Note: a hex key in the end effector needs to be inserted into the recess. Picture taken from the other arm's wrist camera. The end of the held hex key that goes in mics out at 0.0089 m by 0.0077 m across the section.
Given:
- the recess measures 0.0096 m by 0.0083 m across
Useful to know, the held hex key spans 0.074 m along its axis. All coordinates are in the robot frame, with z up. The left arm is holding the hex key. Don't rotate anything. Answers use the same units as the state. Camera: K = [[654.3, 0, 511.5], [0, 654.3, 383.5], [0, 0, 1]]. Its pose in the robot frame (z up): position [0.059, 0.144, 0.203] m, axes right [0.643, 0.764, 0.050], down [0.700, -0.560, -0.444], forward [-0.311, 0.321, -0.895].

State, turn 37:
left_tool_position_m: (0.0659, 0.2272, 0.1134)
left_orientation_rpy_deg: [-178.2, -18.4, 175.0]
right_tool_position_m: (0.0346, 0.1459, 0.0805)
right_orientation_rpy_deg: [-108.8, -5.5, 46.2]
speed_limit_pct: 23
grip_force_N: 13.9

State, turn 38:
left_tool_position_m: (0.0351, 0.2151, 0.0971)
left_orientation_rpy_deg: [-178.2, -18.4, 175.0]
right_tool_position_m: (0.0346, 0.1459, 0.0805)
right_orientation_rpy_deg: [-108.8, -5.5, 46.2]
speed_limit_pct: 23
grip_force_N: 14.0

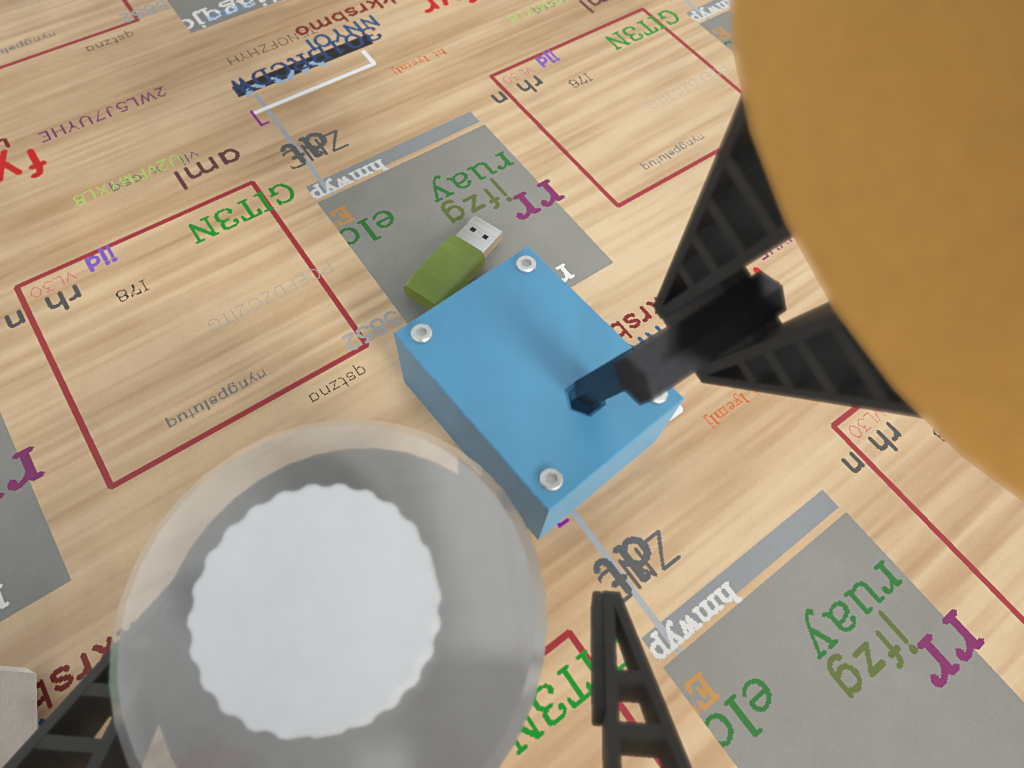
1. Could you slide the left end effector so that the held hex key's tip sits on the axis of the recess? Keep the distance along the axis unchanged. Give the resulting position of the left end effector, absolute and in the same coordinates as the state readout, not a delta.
(0.0357, 0.2137, 0.0971)
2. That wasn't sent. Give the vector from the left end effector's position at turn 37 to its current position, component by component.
(-0.0308, -0.0121, -0.0163)
